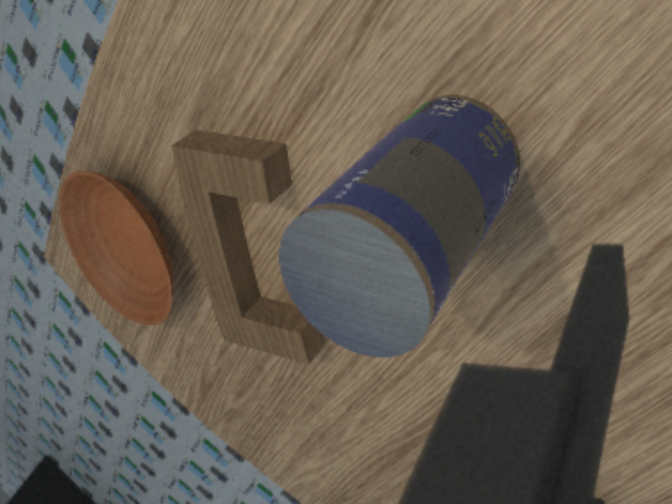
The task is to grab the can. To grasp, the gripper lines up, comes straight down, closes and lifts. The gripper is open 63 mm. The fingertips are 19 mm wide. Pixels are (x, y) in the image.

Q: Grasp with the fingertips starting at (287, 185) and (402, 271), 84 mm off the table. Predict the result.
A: A finger hits the can on the way in.
